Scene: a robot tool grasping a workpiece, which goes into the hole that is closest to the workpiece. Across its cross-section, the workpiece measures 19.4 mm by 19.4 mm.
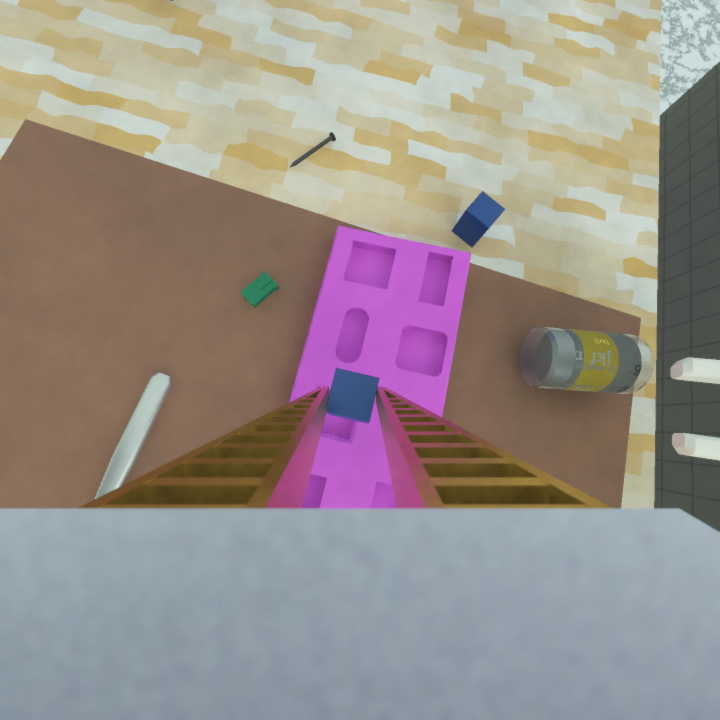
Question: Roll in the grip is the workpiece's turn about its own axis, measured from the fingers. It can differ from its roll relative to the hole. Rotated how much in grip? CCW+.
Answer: -13.3°

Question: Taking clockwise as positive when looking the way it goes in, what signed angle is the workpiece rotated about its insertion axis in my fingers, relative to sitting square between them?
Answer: 13.3°

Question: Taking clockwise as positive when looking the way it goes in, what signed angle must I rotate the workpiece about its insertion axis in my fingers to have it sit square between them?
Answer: -13.3°

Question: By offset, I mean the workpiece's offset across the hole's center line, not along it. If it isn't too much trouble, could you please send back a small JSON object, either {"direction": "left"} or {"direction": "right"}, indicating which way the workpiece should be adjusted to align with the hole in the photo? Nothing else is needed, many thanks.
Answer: {"direction": "left"}

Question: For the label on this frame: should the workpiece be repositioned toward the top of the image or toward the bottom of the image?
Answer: Bottom
